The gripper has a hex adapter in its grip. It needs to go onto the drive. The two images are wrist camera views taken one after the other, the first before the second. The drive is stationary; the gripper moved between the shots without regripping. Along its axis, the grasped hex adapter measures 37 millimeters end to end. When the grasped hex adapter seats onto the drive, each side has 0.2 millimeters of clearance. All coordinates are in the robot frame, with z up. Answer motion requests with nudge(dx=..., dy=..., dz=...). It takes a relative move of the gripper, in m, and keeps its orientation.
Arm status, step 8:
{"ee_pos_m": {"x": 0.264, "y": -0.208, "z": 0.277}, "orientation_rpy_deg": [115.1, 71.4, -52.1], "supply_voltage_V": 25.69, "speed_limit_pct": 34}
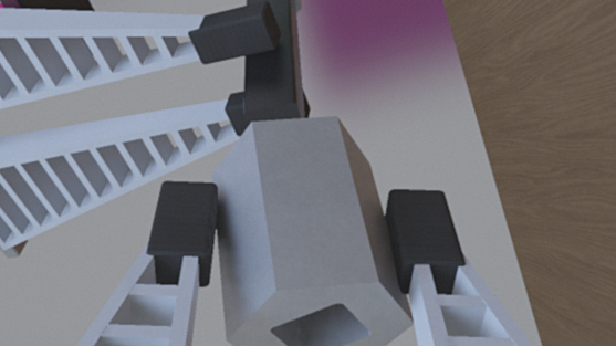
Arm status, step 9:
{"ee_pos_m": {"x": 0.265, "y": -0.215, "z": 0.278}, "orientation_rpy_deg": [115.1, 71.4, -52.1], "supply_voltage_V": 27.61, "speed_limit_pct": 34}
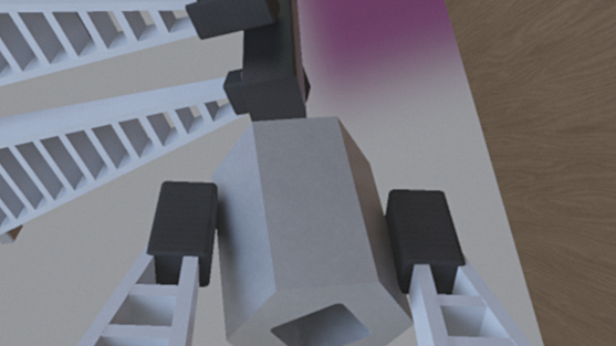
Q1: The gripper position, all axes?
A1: {"x": 0.265, "y": -0.215, "z": 0.278}
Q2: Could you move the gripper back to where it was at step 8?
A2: nudge(dx=-0.001, dy=0.007, dz=-0.001)
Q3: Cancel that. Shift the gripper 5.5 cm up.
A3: nudge(dx=0.000, dy=0.000, dz=0.055)
